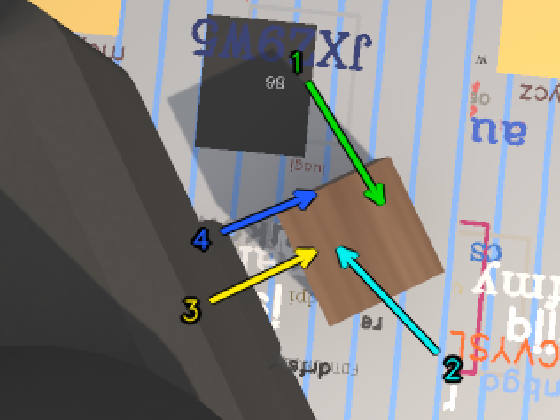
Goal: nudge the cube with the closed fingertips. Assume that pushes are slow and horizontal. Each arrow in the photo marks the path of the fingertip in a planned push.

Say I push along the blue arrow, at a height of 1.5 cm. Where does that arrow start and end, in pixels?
From [223, 231] to [312, 194]

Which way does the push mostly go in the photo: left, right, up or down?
right

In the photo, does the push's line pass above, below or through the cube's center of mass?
Above it

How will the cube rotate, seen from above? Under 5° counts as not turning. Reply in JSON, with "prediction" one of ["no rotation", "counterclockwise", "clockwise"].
{"prediction": "clockwise"}
